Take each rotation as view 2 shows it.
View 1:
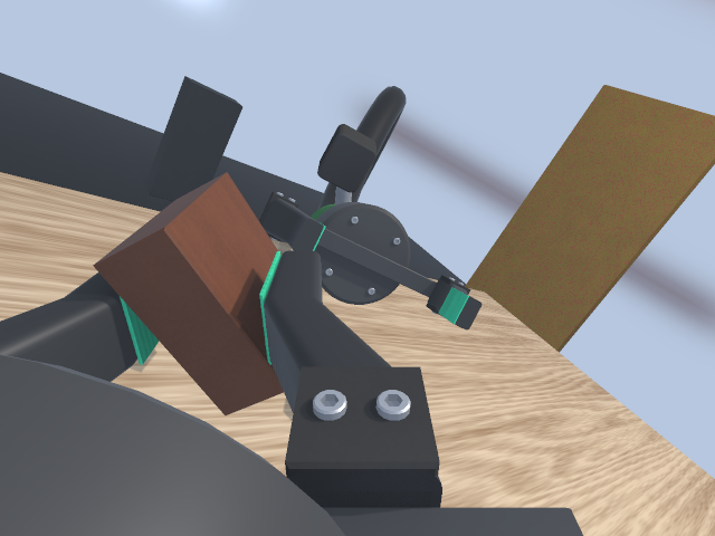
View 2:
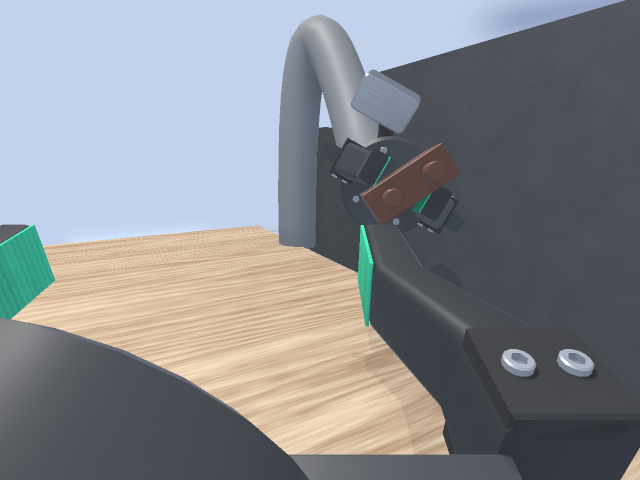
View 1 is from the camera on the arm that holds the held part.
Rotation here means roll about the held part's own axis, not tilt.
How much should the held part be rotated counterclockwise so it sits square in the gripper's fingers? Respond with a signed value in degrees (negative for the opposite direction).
+27
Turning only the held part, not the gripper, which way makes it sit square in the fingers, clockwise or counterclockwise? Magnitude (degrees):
27 degrees counterclockwise
